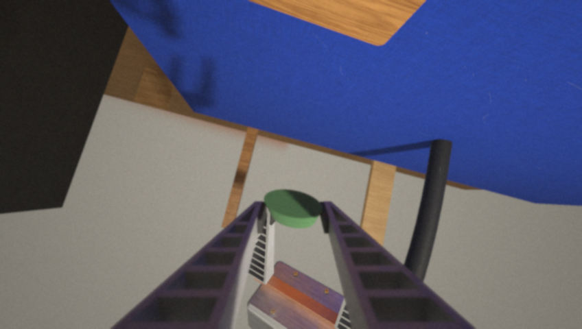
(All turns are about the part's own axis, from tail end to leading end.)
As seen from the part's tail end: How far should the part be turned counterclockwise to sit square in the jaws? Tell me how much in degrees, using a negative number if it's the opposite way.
12
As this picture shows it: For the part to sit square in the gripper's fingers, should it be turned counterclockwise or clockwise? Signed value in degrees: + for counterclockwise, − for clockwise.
12
